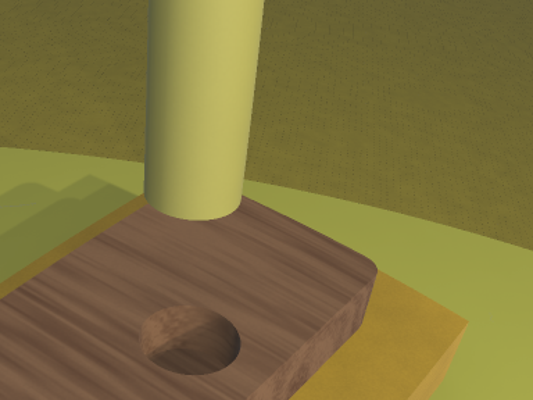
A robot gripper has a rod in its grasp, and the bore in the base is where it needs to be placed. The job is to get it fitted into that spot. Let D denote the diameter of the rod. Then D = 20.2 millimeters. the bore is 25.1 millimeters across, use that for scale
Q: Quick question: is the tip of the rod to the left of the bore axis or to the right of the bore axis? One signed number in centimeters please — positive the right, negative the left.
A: -0.24
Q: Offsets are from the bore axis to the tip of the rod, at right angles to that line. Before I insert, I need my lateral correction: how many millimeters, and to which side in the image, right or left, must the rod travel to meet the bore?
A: 2.4 mm, right
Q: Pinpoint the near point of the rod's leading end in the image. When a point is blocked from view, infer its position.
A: (189, 219)
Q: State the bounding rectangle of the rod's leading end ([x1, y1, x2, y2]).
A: [143, 169, 240, 220]
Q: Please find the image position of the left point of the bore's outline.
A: (138, 333)
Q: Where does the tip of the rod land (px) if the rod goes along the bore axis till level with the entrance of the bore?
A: (180, 337)
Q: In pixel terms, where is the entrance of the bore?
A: (189, 338)
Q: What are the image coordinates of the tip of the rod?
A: (192, 193)
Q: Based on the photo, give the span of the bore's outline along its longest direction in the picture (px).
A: 102
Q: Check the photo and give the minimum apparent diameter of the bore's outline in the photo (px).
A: 69
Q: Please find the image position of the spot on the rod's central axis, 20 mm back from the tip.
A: (198, 109)
